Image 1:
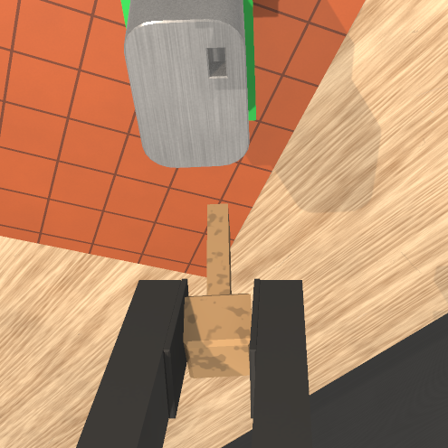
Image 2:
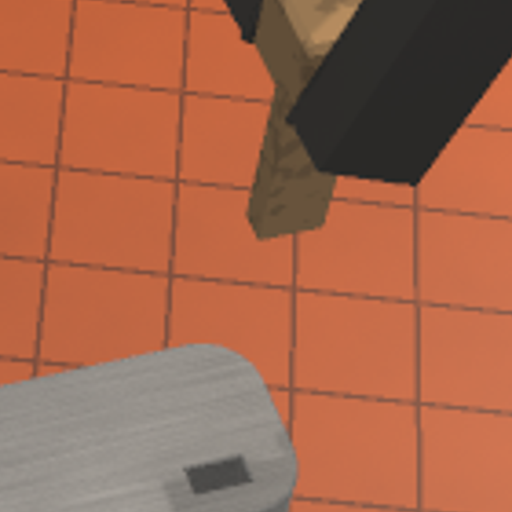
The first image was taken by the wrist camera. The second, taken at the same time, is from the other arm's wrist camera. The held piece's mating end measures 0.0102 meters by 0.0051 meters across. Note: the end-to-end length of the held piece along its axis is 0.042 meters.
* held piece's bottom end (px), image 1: x=218, y=218
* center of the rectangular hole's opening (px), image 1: x=217, y=63
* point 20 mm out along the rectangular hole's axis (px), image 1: x=217, y=102
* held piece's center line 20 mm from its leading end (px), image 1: x=219, y=280
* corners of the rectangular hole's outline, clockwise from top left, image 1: x=207, y=49, x=224, y=48, x=226, y=76, x=209, y=77
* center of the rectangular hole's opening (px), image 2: x=218, y=474
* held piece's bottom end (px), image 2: x=284, y=221
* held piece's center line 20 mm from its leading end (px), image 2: x=309, y=124
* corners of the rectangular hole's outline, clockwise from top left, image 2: x=185, y=468, x=240, y=455, x=251, y=480, x=195, y=493
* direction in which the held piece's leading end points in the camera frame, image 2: [-0.08, 0.49, 0.87]
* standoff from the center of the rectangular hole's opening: 67.2 mm
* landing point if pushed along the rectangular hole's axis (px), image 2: x=218, y=475
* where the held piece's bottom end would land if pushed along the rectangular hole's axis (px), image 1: x=217, y=63

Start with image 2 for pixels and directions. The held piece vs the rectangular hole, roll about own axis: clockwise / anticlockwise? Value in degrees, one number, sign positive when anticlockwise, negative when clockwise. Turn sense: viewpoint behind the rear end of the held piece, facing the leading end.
0

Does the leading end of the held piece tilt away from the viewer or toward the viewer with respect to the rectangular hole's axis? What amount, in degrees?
0°

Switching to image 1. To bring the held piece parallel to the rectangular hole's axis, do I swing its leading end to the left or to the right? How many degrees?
0°
